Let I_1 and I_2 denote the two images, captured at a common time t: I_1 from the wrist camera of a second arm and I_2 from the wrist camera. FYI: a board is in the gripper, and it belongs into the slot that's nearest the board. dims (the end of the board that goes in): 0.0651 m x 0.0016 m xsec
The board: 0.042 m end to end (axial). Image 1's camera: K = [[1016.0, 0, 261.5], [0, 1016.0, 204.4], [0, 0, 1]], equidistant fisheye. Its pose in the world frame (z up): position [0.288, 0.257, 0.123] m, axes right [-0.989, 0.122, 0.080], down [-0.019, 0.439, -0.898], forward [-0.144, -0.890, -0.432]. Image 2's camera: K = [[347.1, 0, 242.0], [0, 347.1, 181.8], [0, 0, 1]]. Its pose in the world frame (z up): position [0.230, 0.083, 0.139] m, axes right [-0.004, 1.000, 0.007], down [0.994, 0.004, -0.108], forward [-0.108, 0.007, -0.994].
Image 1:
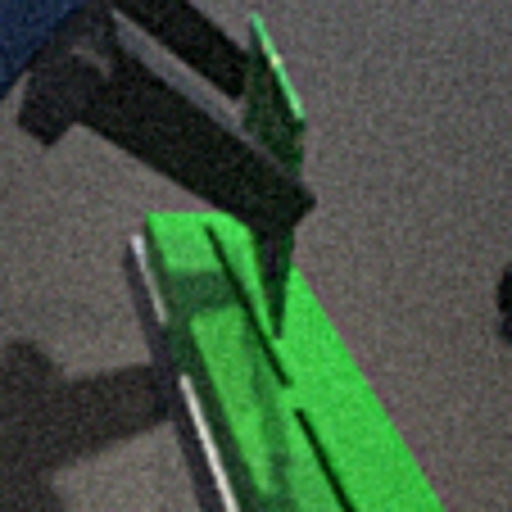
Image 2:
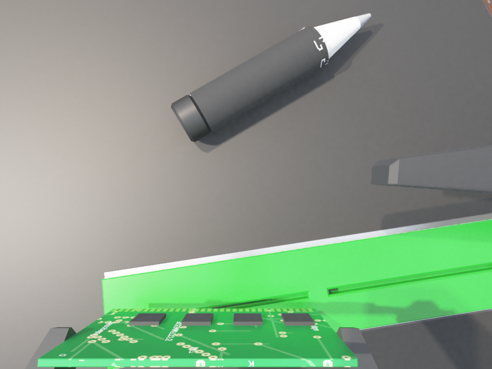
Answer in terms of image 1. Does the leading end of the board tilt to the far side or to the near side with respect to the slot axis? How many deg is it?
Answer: 1° to the far side

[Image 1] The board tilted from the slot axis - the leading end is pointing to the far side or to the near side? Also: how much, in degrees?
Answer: 1° to the far side

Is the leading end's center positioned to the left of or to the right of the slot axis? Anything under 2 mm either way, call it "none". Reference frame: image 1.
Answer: none

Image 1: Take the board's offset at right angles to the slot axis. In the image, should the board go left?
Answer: Yes

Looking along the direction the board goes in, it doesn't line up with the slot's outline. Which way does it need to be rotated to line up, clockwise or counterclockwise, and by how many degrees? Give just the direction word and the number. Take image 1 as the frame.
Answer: counterclockwise 9

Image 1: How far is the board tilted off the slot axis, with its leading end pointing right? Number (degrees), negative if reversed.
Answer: +4

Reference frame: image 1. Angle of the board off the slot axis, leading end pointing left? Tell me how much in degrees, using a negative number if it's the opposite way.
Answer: -4
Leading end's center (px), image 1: (255, 253)
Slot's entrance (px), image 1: (242, 296)
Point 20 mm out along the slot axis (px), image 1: (257, 210)
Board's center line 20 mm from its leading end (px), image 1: (264, 165)
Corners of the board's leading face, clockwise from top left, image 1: (236, 190), (242, 190), (280, 336), (272, 336)
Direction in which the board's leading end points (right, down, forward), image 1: [-0.09, 0.90, 0.42]
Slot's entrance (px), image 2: (217, 309)
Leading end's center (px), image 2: (214, 311)
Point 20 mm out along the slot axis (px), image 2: (212, 321)
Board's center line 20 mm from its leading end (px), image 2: (208, 329)
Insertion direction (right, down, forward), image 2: [0.01, 0.19, 0.98]
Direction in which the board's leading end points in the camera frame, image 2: [0.00, 0.12, 0.99]
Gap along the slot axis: 1.01 cm
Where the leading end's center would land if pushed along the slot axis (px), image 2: (216, 306)
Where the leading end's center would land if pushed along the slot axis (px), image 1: (247, 296)
